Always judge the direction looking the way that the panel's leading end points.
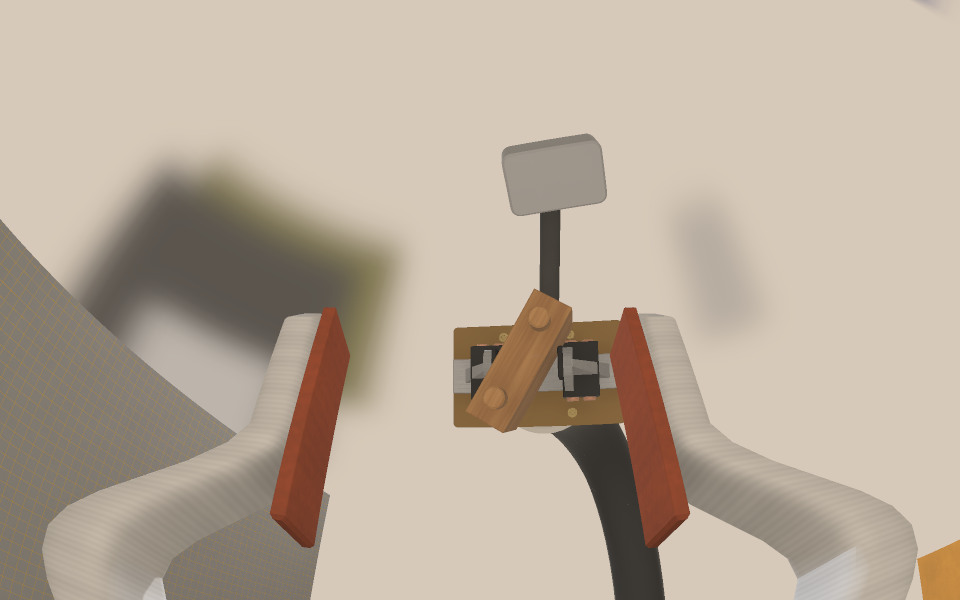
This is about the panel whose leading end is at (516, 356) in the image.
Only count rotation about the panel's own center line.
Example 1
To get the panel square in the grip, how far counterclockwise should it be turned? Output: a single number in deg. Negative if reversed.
-31
